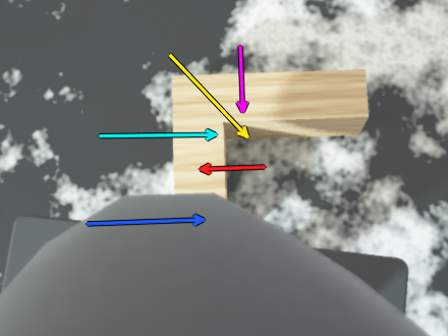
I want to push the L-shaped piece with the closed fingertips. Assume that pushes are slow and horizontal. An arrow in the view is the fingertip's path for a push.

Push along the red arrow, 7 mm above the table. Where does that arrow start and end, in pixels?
From (264, 167) to (201, 169)

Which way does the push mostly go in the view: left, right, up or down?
left

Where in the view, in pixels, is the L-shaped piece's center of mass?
(243, 137)

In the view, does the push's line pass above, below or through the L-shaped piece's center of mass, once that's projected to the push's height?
Below it

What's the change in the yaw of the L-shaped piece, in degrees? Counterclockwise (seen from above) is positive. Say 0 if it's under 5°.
-12
